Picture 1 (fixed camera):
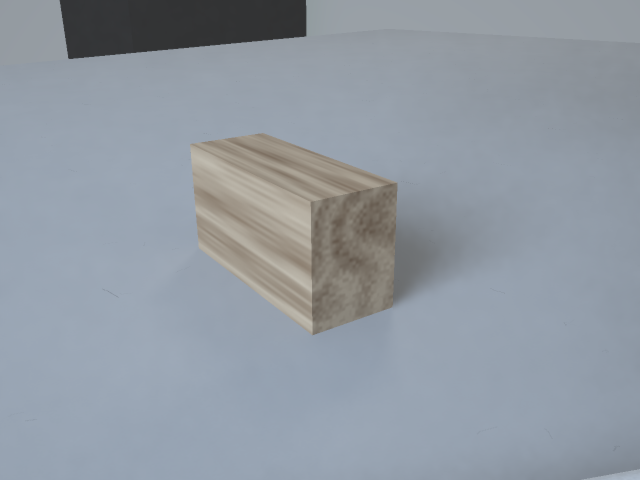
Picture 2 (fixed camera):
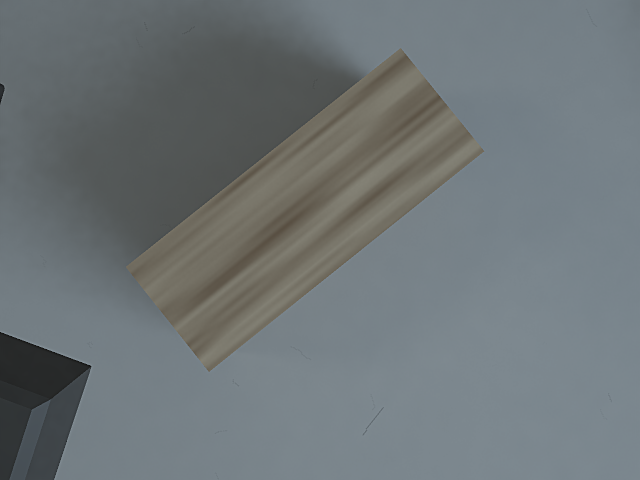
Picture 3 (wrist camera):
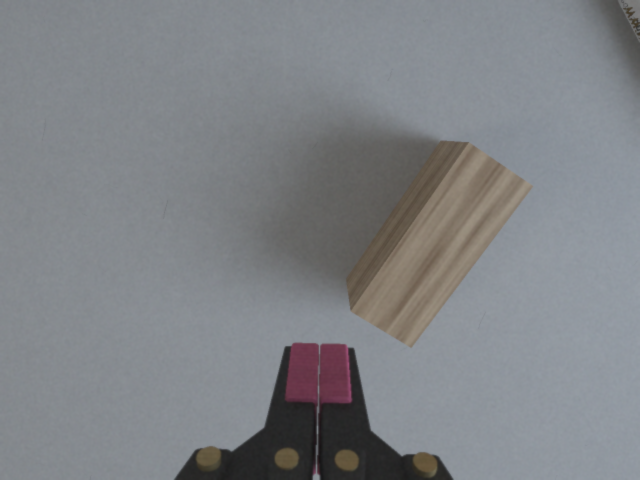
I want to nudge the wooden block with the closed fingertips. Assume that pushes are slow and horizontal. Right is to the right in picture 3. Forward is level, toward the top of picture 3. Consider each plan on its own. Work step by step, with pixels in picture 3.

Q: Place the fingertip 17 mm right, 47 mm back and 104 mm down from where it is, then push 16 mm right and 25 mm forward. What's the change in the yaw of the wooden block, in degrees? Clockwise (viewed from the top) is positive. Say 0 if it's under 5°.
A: Center of mass: (426, 238)
Path: (353, 352) to (384, 308)
The line of the push goes through the center of mass.
That leaves almost no lever to turn it.
Answer: 0

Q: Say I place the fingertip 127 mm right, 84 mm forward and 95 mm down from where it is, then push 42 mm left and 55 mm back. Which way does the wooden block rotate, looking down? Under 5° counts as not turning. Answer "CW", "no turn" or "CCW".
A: Center of mass: (426, 238)
Path: (603, 98) to (498, 219)
Looking along the push, its line passes 14 mm left of the center of mass.
Pushing on the left turns it clockwise.
Answer: CW
